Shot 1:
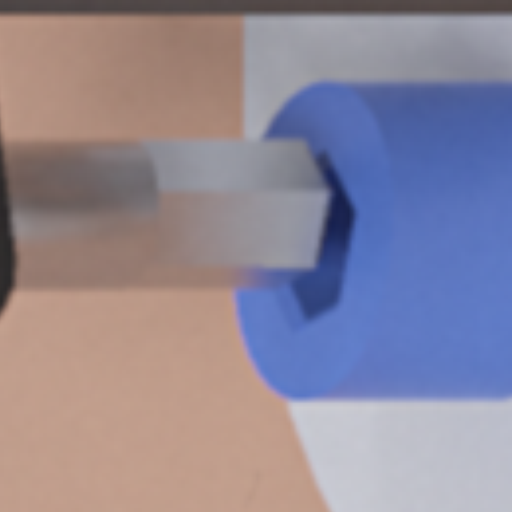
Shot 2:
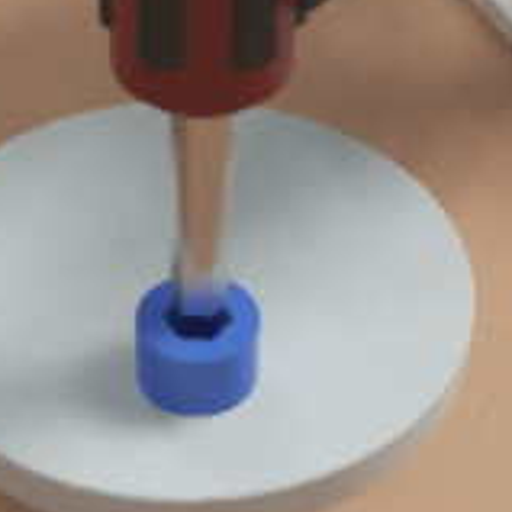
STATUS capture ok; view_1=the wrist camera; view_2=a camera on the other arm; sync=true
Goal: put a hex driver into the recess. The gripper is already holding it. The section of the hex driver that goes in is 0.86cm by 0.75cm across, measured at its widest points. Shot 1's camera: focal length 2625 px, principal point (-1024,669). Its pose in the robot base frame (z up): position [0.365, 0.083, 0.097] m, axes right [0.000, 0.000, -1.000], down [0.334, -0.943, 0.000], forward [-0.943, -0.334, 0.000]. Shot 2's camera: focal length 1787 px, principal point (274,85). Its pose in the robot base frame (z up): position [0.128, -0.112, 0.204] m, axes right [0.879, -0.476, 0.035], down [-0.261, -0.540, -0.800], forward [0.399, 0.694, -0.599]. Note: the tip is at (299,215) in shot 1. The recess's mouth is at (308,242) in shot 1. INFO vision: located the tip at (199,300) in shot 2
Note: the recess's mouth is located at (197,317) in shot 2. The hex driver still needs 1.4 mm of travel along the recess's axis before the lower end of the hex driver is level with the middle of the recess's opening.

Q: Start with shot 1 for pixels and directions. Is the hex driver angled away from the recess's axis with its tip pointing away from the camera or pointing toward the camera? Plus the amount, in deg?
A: 0°
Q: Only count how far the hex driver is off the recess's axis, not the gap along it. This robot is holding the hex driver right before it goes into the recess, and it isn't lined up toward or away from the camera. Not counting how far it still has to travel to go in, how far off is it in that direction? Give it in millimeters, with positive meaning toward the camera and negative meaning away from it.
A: +1 mm
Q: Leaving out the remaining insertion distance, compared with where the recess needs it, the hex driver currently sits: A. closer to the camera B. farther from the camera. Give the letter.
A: A
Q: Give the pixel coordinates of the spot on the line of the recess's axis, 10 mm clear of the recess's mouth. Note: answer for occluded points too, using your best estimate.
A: (136,242)
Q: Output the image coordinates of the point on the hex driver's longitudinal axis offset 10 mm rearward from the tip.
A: (125,215)
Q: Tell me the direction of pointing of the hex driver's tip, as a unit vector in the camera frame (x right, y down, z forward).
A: [1.00, 0.00, 0.00]
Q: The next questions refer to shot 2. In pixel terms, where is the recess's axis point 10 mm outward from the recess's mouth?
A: (198,266)
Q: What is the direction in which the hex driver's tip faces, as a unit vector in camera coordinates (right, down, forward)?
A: [-0.04, 0.80, 0.60]
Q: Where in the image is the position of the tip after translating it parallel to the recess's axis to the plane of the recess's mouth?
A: (199,307)
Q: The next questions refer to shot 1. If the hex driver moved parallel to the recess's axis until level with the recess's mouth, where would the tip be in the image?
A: (322,215)
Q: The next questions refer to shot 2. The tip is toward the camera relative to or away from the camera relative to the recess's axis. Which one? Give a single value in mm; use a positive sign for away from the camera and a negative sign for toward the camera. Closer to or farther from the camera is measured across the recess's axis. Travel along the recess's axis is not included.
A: 2
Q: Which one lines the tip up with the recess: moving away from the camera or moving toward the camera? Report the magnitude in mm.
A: toward, 2 mm
